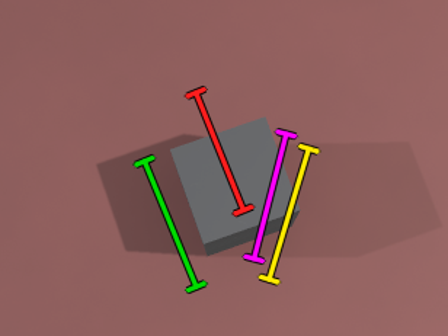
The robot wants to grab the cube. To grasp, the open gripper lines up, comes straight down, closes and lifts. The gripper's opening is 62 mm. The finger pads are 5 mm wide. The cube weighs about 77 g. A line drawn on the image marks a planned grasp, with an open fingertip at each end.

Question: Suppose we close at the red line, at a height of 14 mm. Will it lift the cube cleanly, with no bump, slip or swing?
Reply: No.
